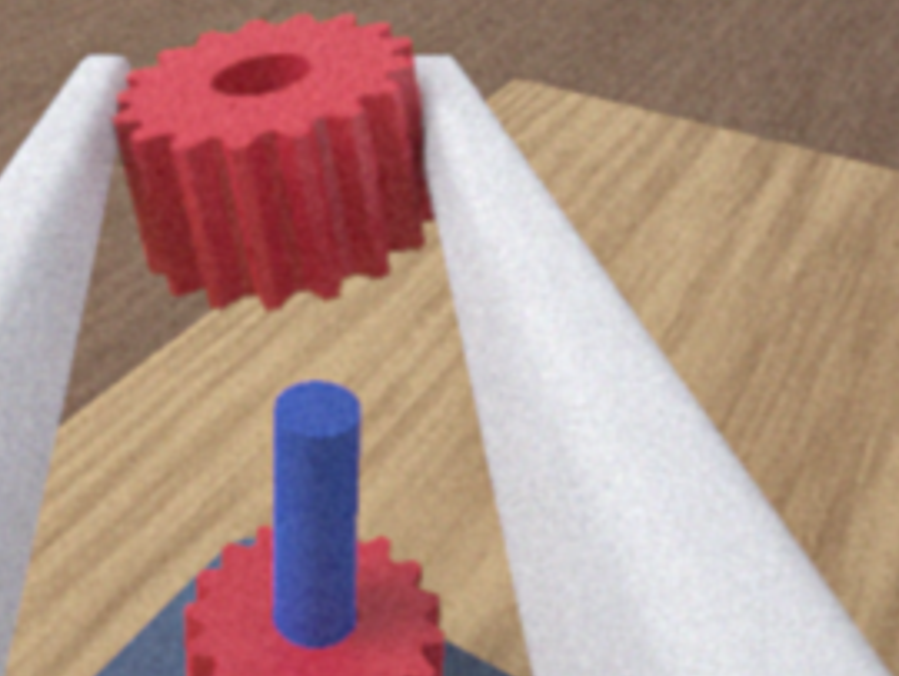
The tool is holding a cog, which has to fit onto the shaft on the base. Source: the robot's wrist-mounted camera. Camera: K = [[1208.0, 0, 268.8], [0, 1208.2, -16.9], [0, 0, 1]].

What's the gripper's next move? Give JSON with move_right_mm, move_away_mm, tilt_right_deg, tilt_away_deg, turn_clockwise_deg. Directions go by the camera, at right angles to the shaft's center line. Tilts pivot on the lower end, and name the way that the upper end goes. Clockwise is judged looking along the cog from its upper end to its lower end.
{"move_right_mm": 3.9, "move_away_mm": 1.8, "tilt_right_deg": 11, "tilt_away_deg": 1, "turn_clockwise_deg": 0}
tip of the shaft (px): [317, 407]
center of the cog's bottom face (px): [291, 223]
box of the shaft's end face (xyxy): [273, 380, 361, 437]
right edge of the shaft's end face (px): [361, 408]
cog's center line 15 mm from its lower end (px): [270, 122]
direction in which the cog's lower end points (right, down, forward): [0.18, 0.93, 0.32]
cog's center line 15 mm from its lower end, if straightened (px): [292, 119]
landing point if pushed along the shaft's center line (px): [290, 415]
